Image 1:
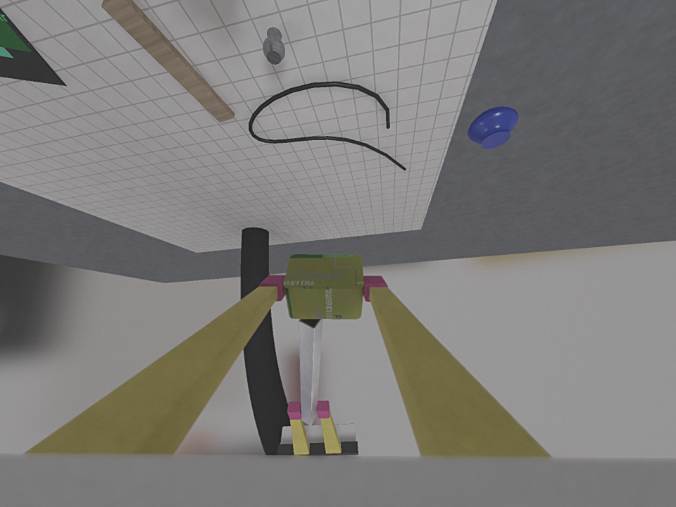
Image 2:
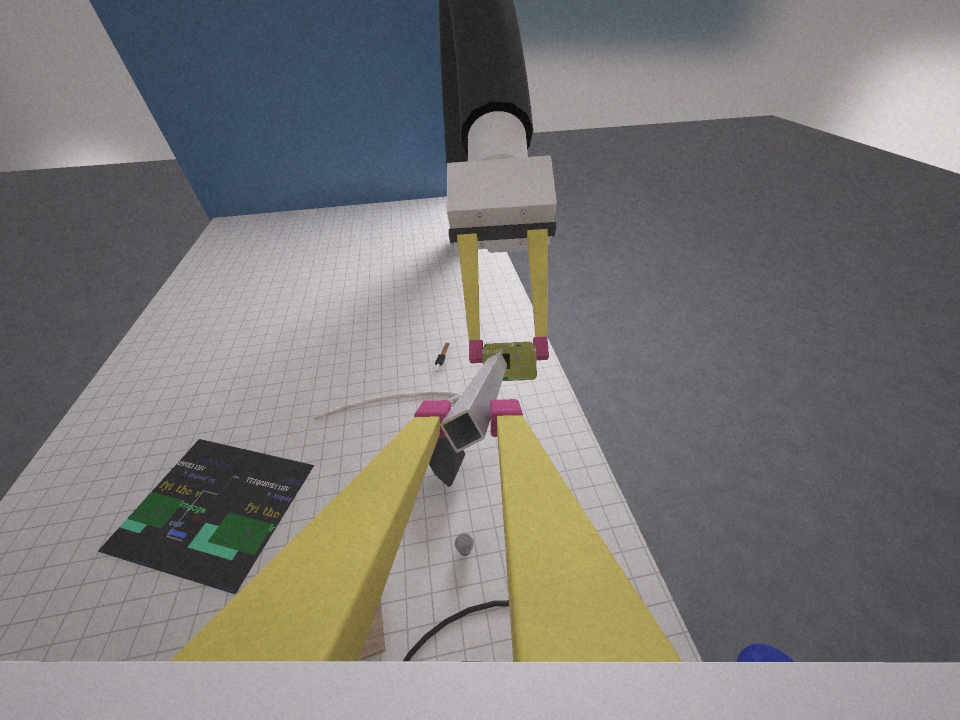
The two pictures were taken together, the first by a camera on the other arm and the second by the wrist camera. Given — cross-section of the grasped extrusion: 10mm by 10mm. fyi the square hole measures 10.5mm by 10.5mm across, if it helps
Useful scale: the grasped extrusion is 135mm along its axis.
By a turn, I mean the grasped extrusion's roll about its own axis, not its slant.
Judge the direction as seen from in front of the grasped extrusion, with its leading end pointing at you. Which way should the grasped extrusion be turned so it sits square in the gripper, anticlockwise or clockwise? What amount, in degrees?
29° anticlockwise
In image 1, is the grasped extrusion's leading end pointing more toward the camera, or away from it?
toward
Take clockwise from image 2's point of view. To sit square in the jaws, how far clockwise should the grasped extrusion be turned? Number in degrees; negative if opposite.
29
